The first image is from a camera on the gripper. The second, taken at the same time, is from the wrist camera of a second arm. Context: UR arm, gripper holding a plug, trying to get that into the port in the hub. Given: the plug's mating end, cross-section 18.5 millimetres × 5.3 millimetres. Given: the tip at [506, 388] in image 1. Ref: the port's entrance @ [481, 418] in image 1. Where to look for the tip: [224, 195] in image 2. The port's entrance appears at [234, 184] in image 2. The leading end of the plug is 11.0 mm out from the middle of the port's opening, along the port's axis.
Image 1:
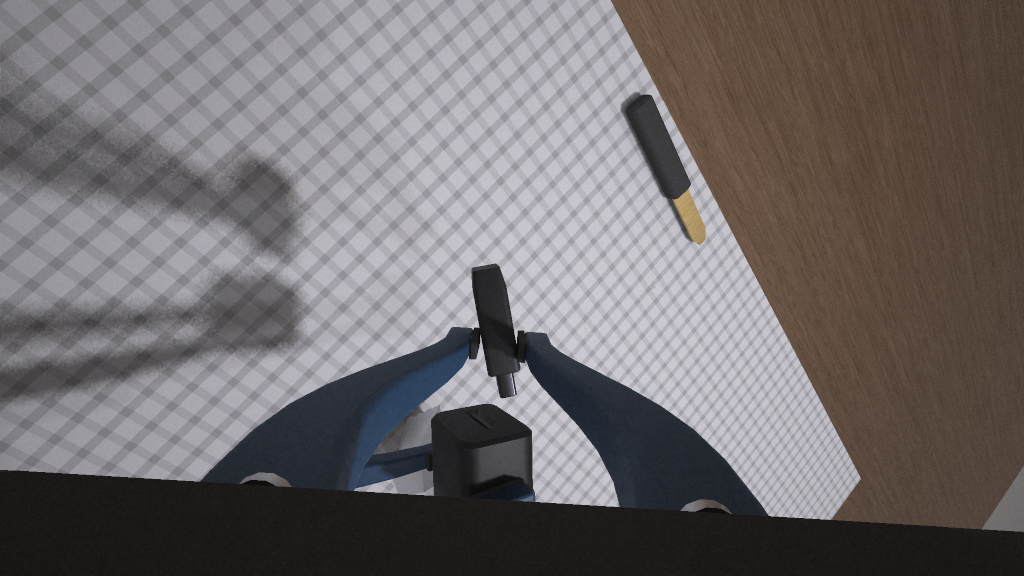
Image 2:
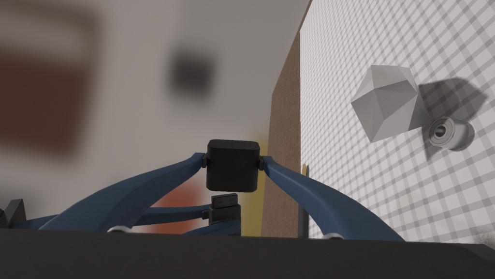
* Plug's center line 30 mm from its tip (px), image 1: [490, 297]
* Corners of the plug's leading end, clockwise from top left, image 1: [496, 381], [511, 378], [517, 395], [500, 399]
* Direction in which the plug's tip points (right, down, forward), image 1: [0.17, 0.98, 0.12]
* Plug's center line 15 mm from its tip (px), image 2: [224, 216]
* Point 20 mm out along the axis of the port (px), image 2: [233, 211]
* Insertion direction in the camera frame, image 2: [0.06, -0.98, -0.20]
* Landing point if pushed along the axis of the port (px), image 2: [225, 180]
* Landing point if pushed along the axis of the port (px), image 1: [506, 421]

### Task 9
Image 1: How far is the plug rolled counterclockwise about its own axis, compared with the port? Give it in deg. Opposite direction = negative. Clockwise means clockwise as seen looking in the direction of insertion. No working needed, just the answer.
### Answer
-22

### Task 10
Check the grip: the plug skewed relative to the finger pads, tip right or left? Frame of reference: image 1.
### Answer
Right

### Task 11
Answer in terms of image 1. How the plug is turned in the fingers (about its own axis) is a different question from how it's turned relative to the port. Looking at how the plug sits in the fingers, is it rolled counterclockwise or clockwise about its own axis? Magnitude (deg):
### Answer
Counterclockwise, 5 deg

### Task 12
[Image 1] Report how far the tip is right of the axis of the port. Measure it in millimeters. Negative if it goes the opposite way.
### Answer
8

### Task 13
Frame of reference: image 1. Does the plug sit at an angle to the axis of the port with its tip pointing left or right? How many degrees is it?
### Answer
Right, 9 deg

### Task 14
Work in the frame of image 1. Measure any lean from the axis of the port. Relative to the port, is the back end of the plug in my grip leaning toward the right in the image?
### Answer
No

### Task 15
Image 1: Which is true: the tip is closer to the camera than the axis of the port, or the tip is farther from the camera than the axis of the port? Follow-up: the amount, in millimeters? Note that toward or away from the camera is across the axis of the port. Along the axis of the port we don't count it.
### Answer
Closer, 3 mm

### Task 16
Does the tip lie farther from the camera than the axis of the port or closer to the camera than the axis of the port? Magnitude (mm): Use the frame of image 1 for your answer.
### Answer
Closer, 3 mm

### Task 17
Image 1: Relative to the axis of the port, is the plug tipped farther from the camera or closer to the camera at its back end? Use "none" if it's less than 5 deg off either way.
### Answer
none

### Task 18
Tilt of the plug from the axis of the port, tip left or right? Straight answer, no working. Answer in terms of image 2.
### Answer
Left

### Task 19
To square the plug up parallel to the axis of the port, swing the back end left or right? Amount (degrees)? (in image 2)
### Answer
Left, 3 deg
